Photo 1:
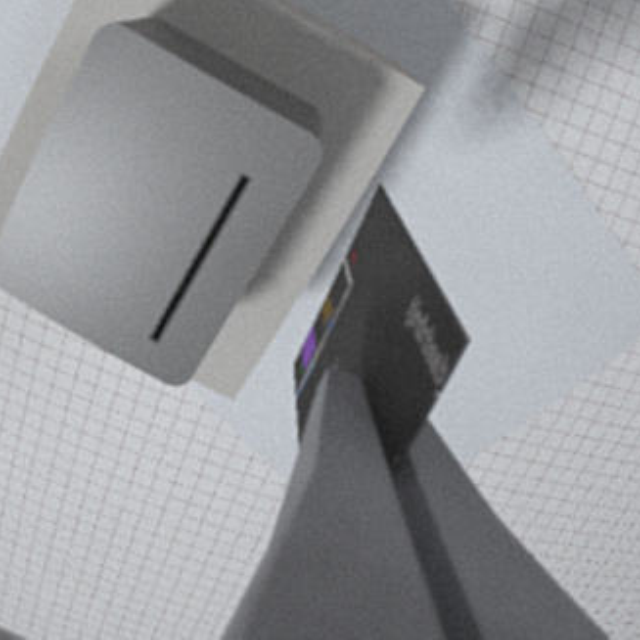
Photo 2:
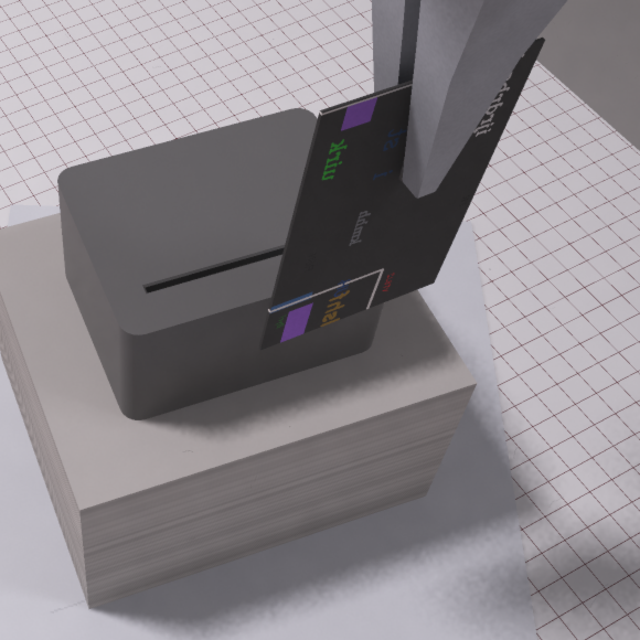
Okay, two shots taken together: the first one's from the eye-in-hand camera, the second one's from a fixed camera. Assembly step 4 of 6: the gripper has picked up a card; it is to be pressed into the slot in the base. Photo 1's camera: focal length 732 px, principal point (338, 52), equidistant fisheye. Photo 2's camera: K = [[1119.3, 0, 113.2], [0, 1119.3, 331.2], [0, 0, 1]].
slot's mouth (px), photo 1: (197, 263)
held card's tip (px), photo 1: (336, 278)
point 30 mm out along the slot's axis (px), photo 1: (177, 310)
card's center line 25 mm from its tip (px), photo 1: (345, 319)
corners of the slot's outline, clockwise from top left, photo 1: (242, 175), (249, 179), (157, 341), (151, 337)
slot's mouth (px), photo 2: (237, 262)
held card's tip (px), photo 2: (348, 315)
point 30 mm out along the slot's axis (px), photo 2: (246, 190)
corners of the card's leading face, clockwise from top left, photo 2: (263, 346), (427, 282), (429, 285), (264, 349)
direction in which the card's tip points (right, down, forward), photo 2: [-0.03, 0.55, 0.83]
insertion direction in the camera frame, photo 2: [0.02, 0.58, 0.81]
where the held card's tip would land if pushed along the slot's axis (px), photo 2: (343, 332)
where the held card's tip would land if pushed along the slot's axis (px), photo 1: (335, 266)

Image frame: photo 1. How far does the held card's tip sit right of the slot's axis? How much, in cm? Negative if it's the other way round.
3.60

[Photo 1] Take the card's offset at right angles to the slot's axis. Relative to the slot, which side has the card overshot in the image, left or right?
Right

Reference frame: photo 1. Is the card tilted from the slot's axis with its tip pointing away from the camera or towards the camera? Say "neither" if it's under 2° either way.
neither

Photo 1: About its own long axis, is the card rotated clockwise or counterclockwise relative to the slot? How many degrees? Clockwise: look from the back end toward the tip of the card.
6° counterclockwise

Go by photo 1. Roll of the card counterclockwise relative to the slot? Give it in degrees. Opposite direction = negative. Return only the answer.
6

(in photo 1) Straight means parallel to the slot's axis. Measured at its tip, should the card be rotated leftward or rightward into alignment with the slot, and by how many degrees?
Rightward, 3°

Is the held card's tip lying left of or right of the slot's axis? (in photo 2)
right
